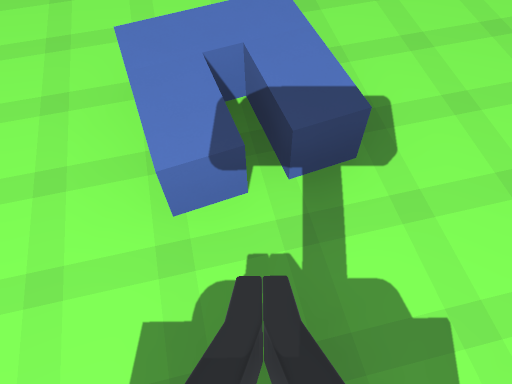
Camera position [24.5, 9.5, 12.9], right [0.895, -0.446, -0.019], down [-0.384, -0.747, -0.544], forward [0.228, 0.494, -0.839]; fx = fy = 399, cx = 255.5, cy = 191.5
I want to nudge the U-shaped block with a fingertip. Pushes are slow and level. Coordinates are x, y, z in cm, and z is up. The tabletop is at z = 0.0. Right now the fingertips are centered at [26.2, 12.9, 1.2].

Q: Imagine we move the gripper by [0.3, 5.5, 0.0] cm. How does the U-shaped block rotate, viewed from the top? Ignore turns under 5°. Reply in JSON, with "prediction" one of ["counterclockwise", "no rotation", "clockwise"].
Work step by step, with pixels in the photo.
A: The push goes from [262, 296] to [201, 160].
In the photo, it goes mostly up.
The center of mass is at [231, 87].
The push's line passes left of the center of mass.
Pushing up, left of the center of mass, turns it clockwise.
Answer: {"prediction": "clockwise"}

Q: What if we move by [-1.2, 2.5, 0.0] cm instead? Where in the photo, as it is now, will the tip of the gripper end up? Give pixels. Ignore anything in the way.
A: [193, 245]

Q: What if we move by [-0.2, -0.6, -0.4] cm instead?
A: [264, 321]

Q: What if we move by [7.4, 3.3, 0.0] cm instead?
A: [397, 133]
